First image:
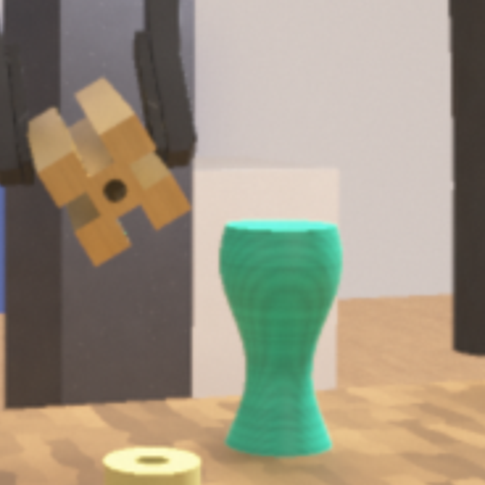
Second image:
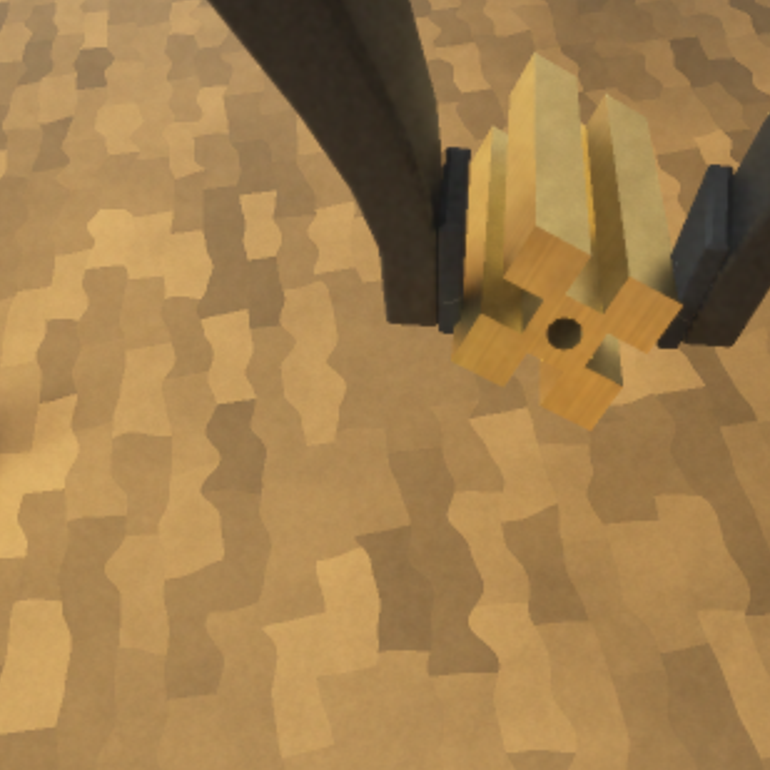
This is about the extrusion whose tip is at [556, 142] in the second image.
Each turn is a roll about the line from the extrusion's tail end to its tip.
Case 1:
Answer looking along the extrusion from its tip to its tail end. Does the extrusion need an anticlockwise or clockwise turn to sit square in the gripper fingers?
clockwise

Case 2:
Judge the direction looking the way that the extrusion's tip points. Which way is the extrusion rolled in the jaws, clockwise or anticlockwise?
clockwise

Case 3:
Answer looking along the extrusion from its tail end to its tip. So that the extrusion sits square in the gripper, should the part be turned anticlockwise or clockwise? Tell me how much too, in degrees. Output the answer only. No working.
anticlockwise, 25.4°

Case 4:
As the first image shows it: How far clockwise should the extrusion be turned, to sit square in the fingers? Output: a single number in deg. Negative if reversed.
25.4
